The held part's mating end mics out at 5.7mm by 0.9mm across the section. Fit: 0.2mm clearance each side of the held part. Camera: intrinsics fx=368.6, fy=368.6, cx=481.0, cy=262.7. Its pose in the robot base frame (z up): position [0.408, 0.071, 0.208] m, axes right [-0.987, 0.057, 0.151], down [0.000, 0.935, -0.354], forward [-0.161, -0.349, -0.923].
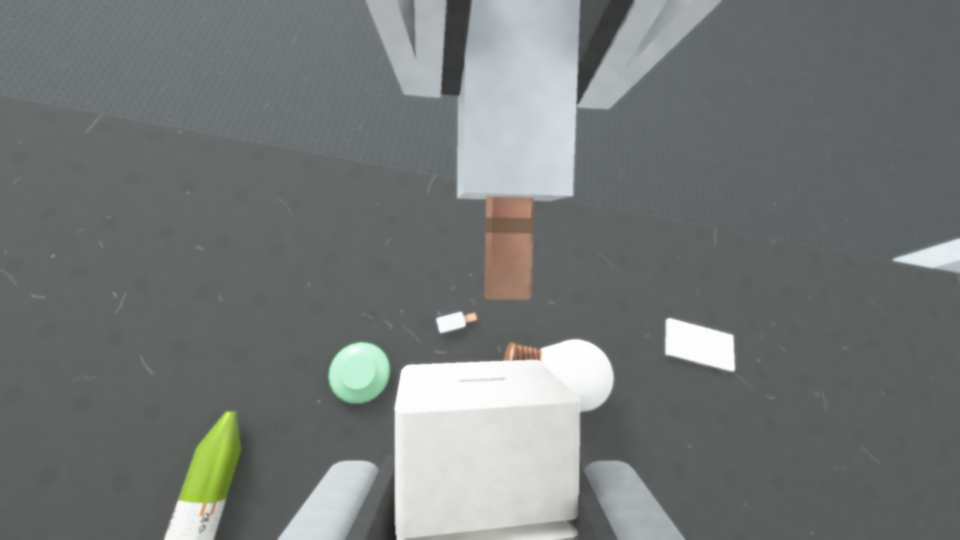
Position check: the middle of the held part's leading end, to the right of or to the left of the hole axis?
right
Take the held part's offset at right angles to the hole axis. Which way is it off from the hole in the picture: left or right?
Right
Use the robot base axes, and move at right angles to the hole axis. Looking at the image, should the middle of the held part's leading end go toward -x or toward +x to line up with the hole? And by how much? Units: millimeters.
+x, 3.1 mm
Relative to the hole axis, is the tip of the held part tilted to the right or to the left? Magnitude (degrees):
left, 1 degree
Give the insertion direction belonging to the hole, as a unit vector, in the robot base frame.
[0.00, 0.92, -0.39]
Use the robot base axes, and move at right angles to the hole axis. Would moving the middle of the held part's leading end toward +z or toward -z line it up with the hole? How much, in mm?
-z, 0.3 mm
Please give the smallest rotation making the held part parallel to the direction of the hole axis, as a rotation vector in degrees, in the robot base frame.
[3, 0, 0]
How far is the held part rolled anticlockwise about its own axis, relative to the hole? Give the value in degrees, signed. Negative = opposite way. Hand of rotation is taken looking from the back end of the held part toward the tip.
0
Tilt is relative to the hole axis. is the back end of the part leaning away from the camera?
no
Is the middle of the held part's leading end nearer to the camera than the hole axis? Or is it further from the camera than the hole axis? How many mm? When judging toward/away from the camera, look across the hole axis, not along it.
further, 0.3 mm
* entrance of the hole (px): (481, 379)
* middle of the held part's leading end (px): (509, 298)
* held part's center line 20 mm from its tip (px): (512, 124)
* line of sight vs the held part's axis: 79 degrees
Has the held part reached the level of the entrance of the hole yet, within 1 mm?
no
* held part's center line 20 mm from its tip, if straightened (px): (510, 127)
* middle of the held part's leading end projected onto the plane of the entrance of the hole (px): (508, 379)
